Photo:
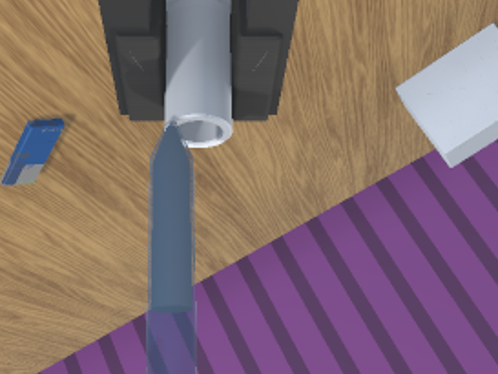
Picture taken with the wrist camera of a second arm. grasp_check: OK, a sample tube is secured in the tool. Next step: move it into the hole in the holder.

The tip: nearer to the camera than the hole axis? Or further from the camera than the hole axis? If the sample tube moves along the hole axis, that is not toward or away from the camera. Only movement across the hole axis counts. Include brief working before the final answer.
Tip at (171, 123), hole at (198, 133)
Gap along the axis ≈ 0.2 mm
Pushed straight in, it lands at (171, 122)
Its miss has a component of 10.5 px nearer to the camera
Scale that way ≈ 2.49 px/mm
Offset = 10.5 / 2.49 = 4.2 mm
Answer: nearer
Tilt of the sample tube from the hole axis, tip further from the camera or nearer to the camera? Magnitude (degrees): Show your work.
If it were straight, the sample tube would be seen about 60° from end-on
It's seen about 65° from end-on
Its back end leans 65 - 60 = 5° further from the camera, so its tip points nearer to the camera
Answer: 5° nearer
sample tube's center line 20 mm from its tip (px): (171, 222)
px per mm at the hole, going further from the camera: 2.4
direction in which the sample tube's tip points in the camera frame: [-0.02, -0.91, 0.42]
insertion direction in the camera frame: [0.00, -0.87, 0.49]
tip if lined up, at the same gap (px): (198, 134)
